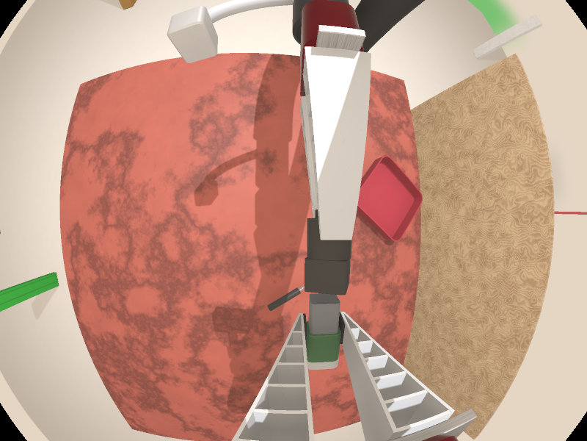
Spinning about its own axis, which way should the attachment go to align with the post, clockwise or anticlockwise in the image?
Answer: It should go anticlockwise.
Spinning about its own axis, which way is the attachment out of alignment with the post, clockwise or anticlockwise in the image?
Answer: It's out clockwise.
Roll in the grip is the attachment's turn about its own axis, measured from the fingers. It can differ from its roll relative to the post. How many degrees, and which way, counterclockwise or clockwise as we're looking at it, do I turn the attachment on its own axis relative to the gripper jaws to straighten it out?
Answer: 19 degrees counterclockwise
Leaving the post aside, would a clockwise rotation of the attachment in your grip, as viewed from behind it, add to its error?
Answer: Yes
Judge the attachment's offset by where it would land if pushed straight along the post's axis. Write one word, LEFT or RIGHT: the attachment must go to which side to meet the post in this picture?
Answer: LEFT
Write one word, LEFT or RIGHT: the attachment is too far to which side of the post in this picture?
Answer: RIGHT
